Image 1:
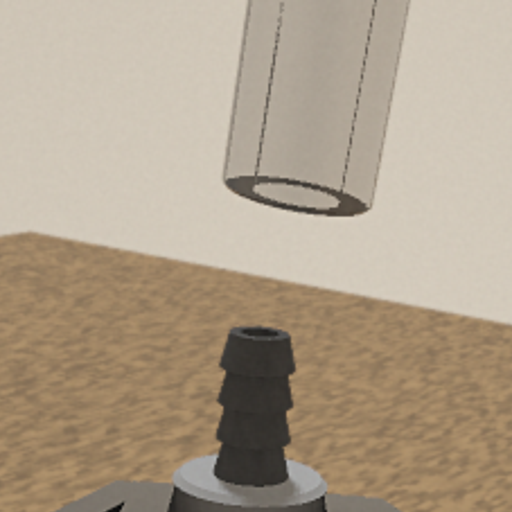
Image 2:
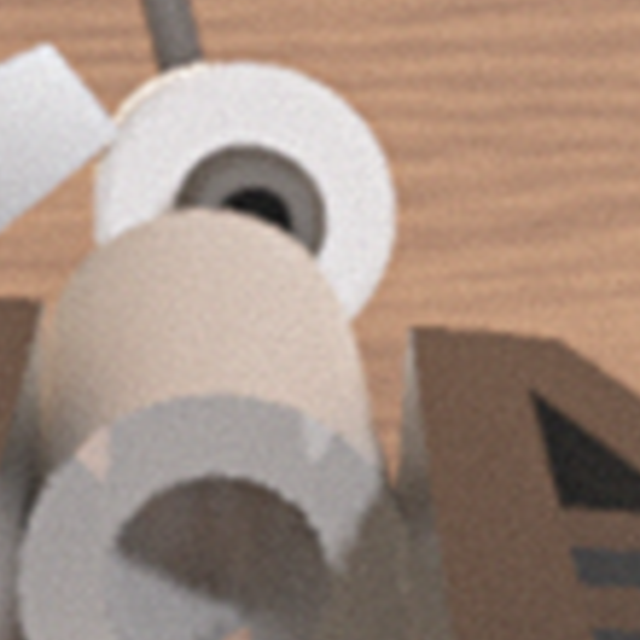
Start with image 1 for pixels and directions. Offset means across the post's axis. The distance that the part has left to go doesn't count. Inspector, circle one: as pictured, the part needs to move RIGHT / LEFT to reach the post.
Left

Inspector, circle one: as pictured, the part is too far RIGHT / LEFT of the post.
Right

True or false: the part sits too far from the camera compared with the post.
False

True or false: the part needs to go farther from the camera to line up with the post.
True

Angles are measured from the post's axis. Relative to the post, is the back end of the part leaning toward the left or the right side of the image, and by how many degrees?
Toward the right side, 5 degrees

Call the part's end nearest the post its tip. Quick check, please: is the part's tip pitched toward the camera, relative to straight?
No

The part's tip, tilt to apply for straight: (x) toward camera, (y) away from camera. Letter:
x

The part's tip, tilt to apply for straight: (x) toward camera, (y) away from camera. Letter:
x
